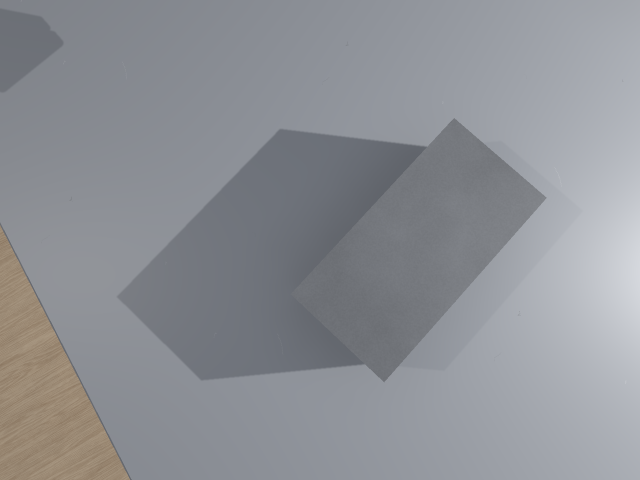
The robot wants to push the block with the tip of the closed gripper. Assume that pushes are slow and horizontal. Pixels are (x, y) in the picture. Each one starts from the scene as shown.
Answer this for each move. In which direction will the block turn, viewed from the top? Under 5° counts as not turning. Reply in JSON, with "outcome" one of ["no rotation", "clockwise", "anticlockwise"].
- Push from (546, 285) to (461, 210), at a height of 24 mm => {"outcome": "anticlockwise"}
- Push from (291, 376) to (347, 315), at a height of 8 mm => {"outcome": "no rotation"}
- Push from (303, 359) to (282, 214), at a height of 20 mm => {"outcome": "clockwise"}
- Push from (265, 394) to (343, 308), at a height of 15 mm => {"outcome": "no rotation"}
